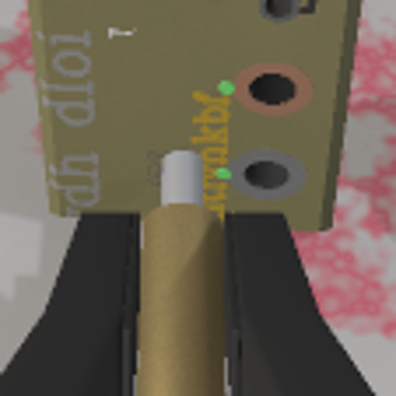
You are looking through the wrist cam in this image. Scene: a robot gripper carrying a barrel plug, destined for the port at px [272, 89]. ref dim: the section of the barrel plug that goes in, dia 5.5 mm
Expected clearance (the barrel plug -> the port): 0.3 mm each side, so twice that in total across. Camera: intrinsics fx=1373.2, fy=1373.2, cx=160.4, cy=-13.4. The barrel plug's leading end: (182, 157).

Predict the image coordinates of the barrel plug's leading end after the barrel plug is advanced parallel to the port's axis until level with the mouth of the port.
(183, 149)

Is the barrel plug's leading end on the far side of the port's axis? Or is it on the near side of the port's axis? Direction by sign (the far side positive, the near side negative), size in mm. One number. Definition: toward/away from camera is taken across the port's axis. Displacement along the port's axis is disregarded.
13.1

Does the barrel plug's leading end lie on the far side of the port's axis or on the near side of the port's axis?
far side

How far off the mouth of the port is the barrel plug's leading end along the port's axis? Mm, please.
1.5 mm

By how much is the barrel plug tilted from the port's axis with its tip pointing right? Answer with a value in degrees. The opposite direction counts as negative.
-3.6

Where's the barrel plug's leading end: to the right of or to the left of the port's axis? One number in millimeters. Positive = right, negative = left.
-11.2

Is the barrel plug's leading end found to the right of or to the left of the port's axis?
left

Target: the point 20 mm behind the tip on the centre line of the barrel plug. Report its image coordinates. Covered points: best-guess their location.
(182, 287)

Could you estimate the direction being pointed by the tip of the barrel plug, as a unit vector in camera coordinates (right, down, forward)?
[0.01, -0.71, 0.70]

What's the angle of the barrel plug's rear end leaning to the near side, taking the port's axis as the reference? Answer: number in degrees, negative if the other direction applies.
-1.4
